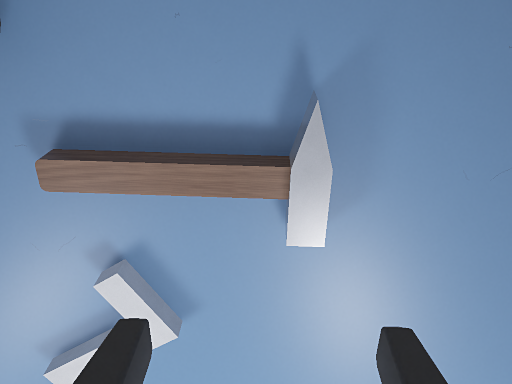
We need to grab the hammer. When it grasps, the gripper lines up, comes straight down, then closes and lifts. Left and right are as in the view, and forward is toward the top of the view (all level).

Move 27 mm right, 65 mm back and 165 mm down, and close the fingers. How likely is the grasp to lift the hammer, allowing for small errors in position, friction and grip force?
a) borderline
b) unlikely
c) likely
c
